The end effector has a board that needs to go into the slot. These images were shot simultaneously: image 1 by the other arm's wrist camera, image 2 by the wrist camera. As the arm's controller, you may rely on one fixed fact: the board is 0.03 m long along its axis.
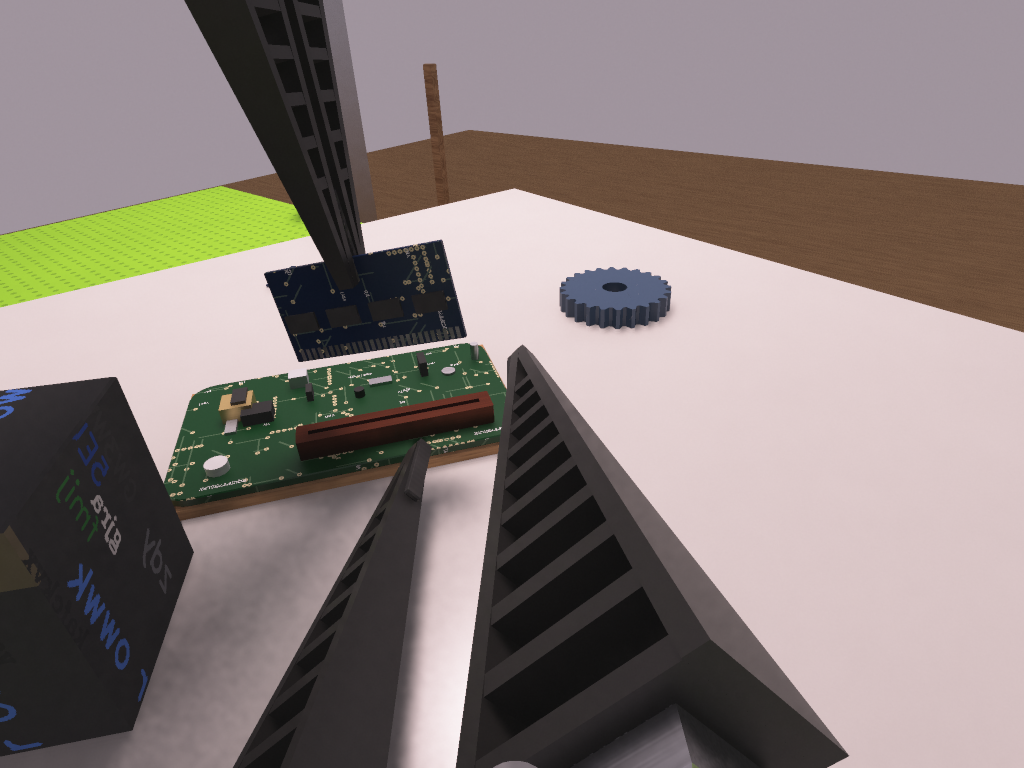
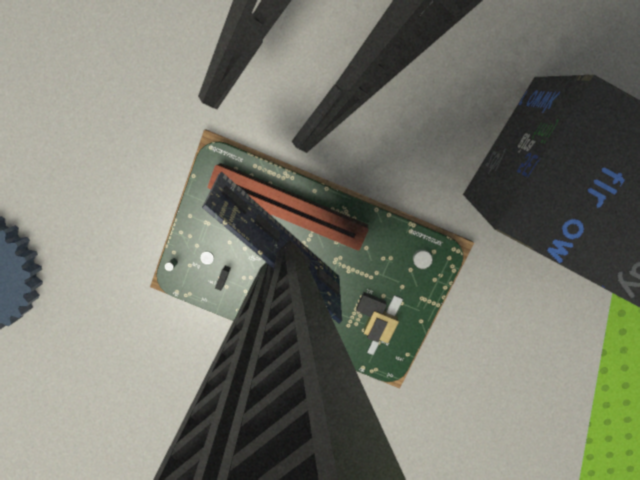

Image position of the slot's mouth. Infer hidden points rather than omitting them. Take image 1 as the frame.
[396, 415]

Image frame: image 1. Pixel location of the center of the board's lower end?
[380, 349]

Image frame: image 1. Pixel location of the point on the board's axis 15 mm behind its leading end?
[366, 304]

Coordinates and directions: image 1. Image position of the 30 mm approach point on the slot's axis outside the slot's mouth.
[382, 335]

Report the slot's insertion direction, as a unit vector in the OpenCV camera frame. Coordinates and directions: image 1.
[0.05, 0.85, 0.52]

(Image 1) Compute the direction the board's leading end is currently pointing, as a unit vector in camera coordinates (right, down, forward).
[0.21, 0.88, 0.43]

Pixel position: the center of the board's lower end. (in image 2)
[281, 226]

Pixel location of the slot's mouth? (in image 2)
[288, 208]

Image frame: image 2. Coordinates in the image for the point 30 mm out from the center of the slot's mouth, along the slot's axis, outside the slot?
[277, 227]

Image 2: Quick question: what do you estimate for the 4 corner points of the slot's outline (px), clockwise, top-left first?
[222, 178], [355, 233], [353, 238], [220, 183]

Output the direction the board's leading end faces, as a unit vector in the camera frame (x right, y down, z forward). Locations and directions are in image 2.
[0.00, -0.43, 0.90]

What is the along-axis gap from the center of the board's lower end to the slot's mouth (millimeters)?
24.9

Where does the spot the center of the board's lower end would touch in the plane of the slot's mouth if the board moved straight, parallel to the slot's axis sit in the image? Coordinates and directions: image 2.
[290, 211]

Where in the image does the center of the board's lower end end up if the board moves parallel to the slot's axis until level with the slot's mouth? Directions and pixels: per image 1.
[392, 415]

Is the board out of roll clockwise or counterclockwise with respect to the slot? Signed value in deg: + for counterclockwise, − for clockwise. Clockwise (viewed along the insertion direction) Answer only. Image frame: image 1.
-23

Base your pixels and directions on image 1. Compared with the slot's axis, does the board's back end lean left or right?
Left

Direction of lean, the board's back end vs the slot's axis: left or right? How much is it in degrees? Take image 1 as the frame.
8 degrees left

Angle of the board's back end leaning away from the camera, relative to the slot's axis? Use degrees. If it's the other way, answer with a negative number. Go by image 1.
8

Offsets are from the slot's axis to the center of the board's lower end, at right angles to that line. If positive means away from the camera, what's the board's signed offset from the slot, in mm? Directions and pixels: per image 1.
+0.8 mm

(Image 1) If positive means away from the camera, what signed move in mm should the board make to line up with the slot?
-0.8 mm
